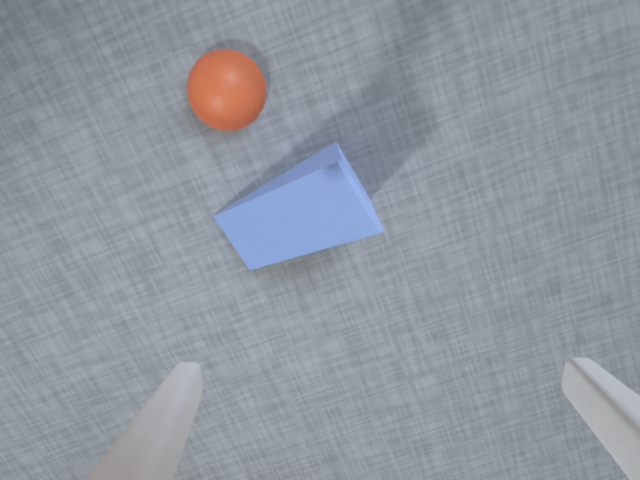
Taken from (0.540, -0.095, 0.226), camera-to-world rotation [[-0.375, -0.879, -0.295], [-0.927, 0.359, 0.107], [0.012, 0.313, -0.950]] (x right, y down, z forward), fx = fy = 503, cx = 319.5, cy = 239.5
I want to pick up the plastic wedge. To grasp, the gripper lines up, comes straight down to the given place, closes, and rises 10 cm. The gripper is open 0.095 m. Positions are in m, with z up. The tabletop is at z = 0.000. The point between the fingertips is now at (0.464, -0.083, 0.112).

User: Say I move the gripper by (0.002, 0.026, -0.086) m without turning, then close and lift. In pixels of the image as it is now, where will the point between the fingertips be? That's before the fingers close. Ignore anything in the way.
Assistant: (297, 277)

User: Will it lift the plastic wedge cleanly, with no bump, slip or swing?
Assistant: No
